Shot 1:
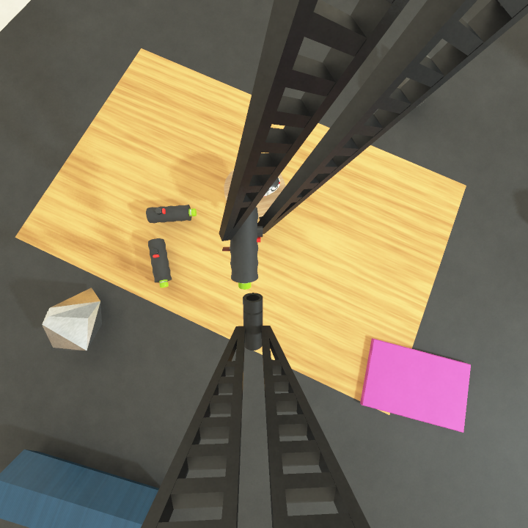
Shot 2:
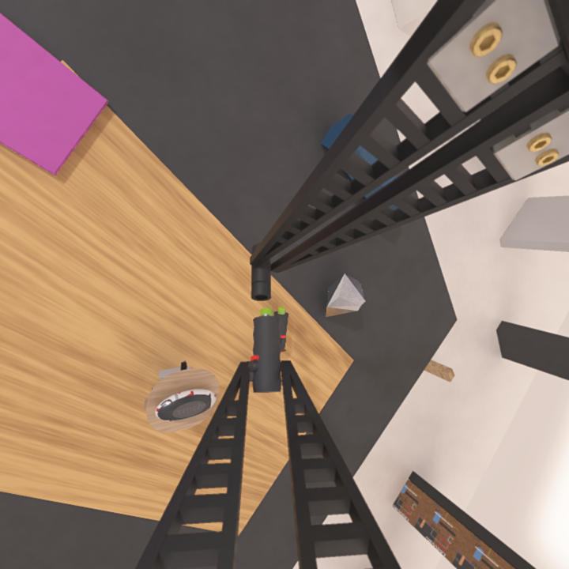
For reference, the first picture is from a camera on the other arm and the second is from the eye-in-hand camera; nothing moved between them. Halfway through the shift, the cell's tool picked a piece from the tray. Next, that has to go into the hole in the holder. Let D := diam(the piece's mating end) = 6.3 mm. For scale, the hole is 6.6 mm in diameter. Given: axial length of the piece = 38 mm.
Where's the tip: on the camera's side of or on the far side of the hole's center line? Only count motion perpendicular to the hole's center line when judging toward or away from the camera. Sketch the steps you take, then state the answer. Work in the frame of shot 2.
Shot 2: tip at (266, 309), hole at (261, 297)
Shot 1: tip at (244, 286), hole at (252, 297)
Let g be the gap along the axis, d the offset away from shot 2's camera, and s the offset to the right in shot 2
s ≈ 2.5 mm
In shot 2 it looks 6.0 mm out along the axis: 0.93 g + 0.36 d = 6.0
In shot 1 it looks -3.9 mm across the axis (right is positive): -0.56 d - 0.83 s = -3.9
Solving: g = 5.2 mm, d = 3.3 mm
=> far side
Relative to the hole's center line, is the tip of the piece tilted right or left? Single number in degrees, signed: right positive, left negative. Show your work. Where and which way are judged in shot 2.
Tip at (266, 309)
30 mm back along its center line: (267, 372)
If it were straight, that would be at (267, 372)
The difference has a component of 0.0 px left
At about 2.22 px/mm, that's 0.0 / 2.22 = 0.0 mm
Its tail end leans asin(0.0 / 30) = 0° that way
=> 0
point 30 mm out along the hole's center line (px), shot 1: (252, 238)
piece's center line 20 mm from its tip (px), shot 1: (244, 247)
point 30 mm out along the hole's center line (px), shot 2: (261, 360)
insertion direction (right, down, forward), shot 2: [-0.03, -0.92, 0.40]
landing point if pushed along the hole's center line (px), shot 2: (266, 299)
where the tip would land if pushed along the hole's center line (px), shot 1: (245, 296)
